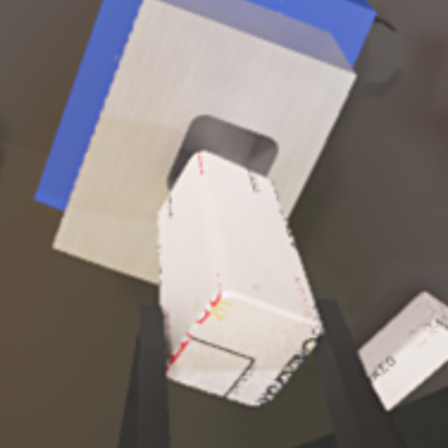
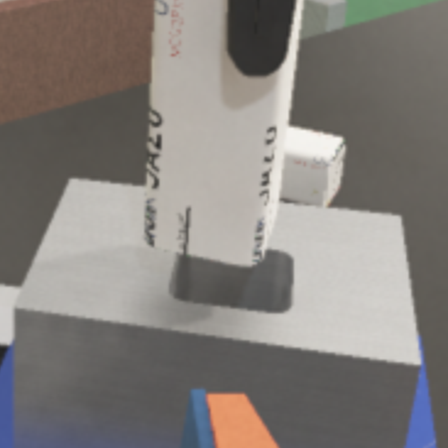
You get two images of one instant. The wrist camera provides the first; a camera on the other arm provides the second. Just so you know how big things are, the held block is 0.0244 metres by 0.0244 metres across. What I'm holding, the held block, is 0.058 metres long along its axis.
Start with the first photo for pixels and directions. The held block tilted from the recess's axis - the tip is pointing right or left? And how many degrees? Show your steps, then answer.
Tip at (216,203)
50 mm back along its center line: (238,327)
If it were straight, that would be at (219,322)
The difference has a component of 19.6 px right
At about 5.02 px/mm, that's 19.6 / 5.02 = 3.9 mm
Its tail end leans asin(3.9 / 50) = 4° that way, so its tip points left
Answer: Left, 4 degrees

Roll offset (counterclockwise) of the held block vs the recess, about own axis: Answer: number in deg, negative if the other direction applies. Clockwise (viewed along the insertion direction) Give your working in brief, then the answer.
Across its tip, its midline runs from (177,186) to (253,219)
Matched to the recess, that would run from (174,190) to (256,214)
So it's rolled about 7° clockwise
Answer: -7

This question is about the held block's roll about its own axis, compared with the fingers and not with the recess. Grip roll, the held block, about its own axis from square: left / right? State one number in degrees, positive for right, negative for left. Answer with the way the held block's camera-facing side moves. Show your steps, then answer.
Across its tip, its midline runs from (177,186) to (253,219)
Square in the fingers, that would run from (171,203) to (259,202)
So it's rolled about 27° right
Answer: +27

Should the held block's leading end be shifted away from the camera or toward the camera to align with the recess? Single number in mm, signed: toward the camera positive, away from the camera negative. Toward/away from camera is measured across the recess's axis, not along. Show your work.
The first photo: tip at (216,203), recess at (222,166)
The second photo: tip at (211,226), recess at (232,274)
Let g be the gap along the axis, d the offset away from the first photo's camera, and s the offset to the right in the first photo
s ≈ -2.0 mm
In the first photo it looks 9.4 mm out along the axis: 0.44 g + 0.9 d + 0.01 s = 9.4
In the second photo it looks 9.4 mm out along the axis: 0.85 g - 0.21 d - 0.49 s = 9.4
Solving: g = 11.1 mm, d = 5.0 mm
Answer: +5.0

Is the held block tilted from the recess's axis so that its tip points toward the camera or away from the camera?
Toward

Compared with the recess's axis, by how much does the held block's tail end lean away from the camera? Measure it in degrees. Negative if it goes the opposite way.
+2
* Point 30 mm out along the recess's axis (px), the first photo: (225,222)
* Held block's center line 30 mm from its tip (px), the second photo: (221,101)
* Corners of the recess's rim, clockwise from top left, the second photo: (179,237), (294,251), (291,316), (165,299)
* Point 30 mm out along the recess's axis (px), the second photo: (244,149)
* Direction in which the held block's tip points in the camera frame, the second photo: [0.02, 0.86, 0.50]
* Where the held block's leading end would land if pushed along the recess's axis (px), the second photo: (207,272)
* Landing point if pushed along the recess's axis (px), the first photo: (215,183)

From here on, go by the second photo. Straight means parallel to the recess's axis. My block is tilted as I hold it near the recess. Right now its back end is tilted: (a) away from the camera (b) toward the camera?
b
